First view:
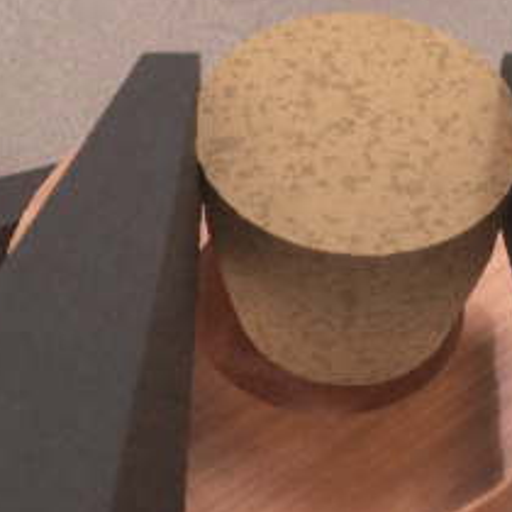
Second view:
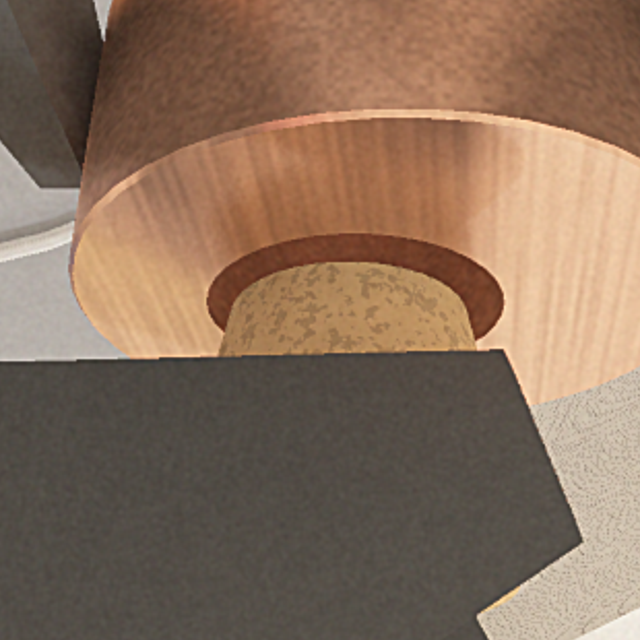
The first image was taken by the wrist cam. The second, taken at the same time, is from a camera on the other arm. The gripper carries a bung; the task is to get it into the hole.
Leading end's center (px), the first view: (344, 290)
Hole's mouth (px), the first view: (325, 295)
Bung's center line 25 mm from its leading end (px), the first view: (357, 125)
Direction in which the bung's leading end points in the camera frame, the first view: [0.00, 0.70, 0.72]
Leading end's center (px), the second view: (349, 319)
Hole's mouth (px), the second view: (355, 308)
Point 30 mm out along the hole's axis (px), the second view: (353, 636)
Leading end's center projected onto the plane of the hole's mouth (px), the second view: (349, 317)
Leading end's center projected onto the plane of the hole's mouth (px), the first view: (344, 291)
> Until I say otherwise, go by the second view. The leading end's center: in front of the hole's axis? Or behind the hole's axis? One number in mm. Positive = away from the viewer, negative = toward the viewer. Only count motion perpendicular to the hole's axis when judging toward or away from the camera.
1.9
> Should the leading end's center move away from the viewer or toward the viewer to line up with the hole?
Toward
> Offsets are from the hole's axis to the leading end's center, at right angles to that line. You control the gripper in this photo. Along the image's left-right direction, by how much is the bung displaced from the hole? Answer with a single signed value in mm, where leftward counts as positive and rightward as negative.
+0.6 mm
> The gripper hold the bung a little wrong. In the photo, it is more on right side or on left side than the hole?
Left side
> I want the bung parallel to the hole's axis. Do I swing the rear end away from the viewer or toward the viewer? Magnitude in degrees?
Away, 1°
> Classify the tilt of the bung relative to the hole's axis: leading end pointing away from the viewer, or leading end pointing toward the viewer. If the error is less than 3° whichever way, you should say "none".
none
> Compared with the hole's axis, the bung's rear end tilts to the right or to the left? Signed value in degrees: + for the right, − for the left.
0
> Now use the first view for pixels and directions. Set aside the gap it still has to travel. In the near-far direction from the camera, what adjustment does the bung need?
Move it nearer the camera.
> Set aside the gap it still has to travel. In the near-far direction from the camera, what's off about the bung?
It's too far from the camera.
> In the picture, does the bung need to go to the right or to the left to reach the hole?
It needs to go to the left.
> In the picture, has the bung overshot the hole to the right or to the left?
It has overshot to the right.
